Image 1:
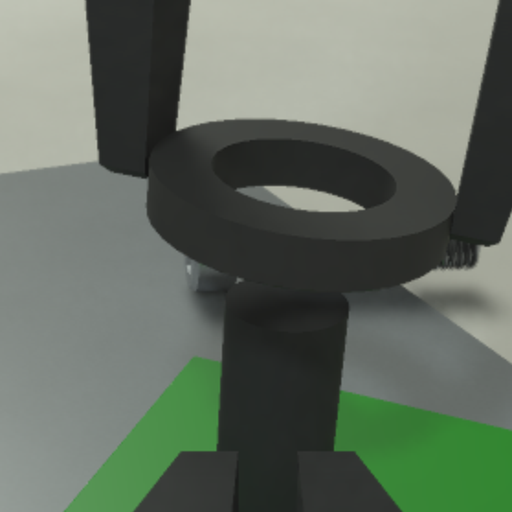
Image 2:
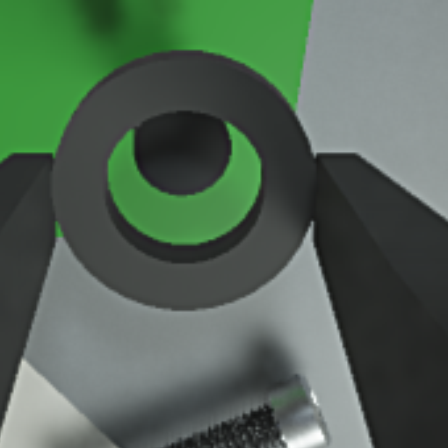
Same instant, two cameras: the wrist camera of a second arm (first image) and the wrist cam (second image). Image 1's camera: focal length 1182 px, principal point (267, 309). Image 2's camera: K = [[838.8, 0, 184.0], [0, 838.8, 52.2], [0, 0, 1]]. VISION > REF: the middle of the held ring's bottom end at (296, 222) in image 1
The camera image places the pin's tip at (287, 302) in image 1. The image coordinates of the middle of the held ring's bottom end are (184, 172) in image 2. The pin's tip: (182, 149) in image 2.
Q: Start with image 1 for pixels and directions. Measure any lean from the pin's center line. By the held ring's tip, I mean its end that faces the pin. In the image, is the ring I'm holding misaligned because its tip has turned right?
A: No
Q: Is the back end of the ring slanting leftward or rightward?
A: It slants rightward.
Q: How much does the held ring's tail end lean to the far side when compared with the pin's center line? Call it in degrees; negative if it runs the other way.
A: -0.6
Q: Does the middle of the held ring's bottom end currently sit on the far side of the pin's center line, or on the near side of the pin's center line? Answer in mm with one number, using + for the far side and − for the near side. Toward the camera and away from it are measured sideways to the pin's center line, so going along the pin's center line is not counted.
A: 0.0
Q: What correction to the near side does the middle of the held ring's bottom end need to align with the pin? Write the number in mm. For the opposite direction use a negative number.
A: 0.0
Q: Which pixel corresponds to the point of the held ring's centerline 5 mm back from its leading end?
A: (302, 185)
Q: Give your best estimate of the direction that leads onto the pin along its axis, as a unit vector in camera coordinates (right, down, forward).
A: [-0.07, 0.89, 0.46]
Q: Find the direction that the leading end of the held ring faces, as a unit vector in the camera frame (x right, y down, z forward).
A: [-0.12, 0.87, 0.47]
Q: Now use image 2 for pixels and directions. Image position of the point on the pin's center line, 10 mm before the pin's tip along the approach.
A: (186, 169)
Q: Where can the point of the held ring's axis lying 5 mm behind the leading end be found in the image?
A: (184, 184)
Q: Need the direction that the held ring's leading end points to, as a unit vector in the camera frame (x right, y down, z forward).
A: [0.00, -0.20, 0.98]
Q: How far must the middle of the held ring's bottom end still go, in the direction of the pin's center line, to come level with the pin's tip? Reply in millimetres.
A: 11.3 mm
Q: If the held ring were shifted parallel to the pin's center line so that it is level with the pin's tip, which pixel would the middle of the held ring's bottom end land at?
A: (180, 149)
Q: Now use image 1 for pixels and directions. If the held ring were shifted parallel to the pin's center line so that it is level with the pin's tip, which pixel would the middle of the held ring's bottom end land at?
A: (290, 302)
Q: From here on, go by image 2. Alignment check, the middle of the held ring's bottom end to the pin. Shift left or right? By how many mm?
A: 0.4 mm right
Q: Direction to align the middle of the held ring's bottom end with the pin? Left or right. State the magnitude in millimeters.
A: 0.4 mm right
